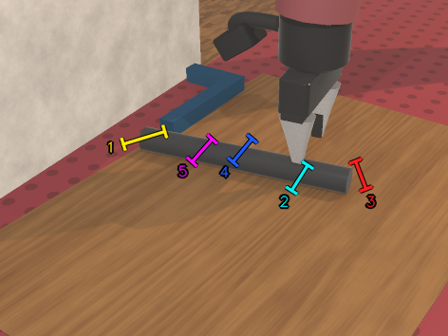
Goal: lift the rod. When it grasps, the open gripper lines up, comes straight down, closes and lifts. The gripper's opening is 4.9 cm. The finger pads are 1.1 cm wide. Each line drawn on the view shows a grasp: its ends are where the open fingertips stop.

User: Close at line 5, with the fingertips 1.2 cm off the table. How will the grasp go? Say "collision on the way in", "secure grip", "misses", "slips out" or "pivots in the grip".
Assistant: secure grip
